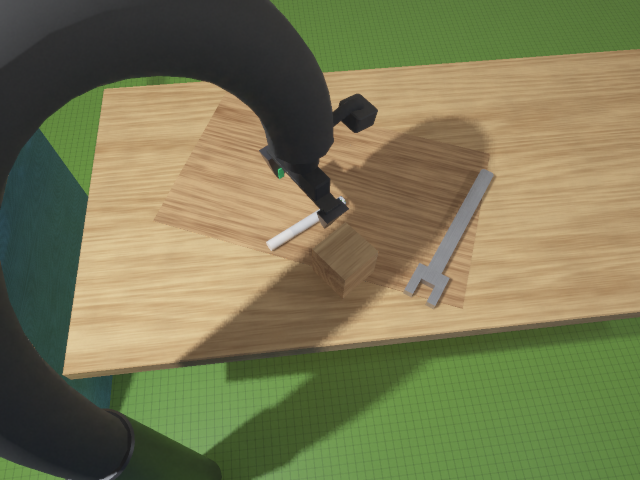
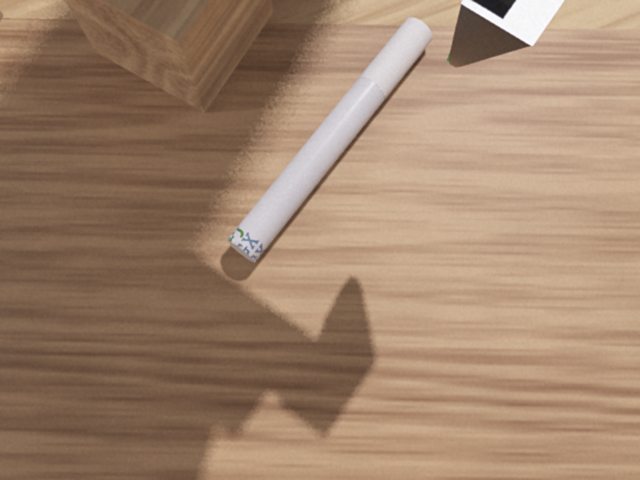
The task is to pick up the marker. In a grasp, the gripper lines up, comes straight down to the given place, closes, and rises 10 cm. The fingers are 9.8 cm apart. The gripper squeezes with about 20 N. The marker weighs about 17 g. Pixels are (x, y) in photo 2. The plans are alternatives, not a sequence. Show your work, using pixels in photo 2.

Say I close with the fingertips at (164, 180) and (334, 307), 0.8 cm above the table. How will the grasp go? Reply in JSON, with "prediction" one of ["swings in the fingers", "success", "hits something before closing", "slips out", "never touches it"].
Way in: clear.
The fingers overlap it by 0.8 cm from their tips.
Width at the pads: 1.5 cm
Once gripped, the pads press on it about 5° from head-on.
Weight: about 17 g
Center of mass: (334, 135), 6.6 cm horizontally from the middle of where it's gripped
The pads can hold that.
Answer: {"prediction": "success"}

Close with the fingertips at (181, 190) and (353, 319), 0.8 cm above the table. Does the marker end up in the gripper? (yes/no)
Way in: clear.
The fingers overlap it by 0.8 cm from their tips.
Width at the pads: 1.6 cm
Once gripped, the pads press on it about 5° from head-on.
Weight: about 17 g
Center of mass: (334, 135), 6.5 cm horizontally from the middle of where it's gripped
The pads can hold that.
Answer: yes
